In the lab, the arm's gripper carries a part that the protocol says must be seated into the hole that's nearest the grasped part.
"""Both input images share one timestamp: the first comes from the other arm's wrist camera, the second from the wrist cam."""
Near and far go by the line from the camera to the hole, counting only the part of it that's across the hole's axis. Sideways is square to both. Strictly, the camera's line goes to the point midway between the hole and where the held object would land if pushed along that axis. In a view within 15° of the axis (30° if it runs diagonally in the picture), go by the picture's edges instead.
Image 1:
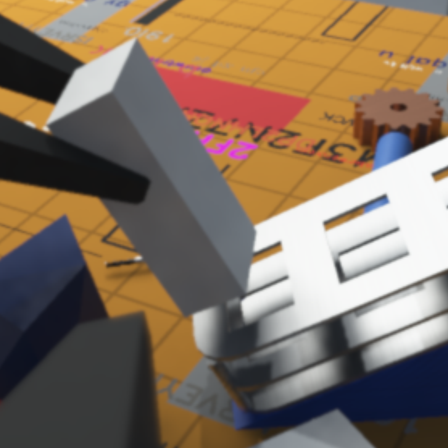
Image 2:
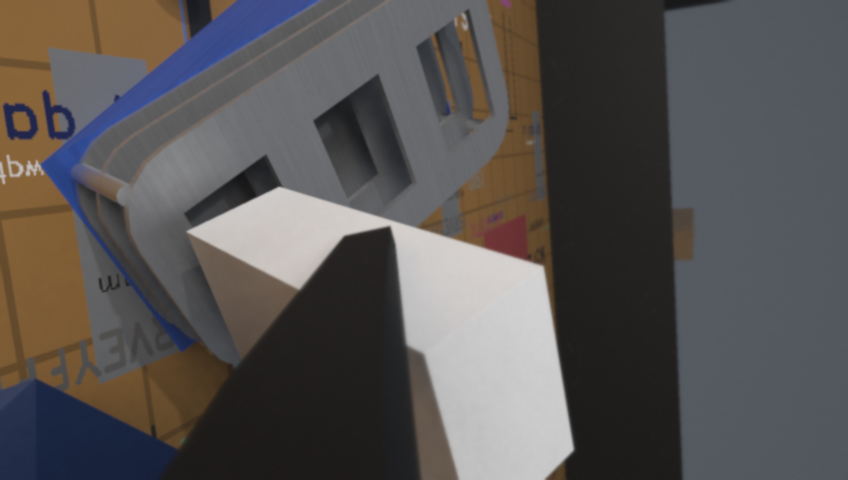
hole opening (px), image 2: (260, 242)
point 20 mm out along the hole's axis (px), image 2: (305, 263)
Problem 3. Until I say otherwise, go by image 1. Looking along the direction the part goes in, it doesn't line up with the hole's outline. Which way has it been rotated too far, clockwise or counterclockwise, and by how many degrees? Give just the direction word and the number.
clockwise 10.1
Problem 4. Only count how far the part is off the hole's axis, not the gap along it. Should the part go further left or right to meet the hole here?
right
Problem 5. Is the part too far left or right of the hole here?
left
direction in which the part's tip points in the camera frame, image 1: [0.51, 0.68, 0.52]
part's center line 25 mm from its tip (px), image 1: (186, 220)
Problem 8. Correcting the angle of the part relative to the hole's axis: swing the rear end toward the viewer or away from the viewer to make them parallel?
toward
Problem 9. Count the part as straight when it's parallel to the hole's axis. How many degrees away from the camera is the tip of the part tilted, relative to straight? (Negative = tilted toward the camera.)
-6.3°
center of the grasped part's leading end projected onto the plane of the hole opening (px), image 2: (237, 264)
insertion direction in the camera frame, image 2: [-0.71, -0.25, 0.65]
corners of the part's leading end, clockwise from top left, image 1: (200, 254), (257, 231), (246, 294), (185, 317)
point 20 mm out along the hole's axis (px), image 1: (232, 245)
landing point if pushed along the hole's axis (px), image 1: (235, 294)
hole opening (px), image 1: (255, 284)
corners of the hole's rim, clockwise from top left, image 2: (183, 213), (266, 154), (322, 266), (254, 325)
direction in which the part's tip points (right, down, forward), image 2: [-0.65, -0.21, 0.73]
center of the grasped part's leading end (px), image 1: (222, 273)
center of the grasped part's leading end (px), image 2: (261, 277)
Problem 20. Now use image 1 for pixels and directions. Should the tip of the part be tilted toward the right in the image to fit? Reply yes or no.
no
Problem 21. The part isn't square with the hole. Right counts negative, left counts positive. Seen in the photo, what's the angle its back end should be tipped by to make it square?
-1.5°
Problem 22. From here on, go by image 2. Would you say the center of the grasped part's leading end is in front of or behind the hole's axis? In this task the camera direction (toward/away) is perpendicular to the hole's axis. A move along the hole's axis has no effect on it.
in front
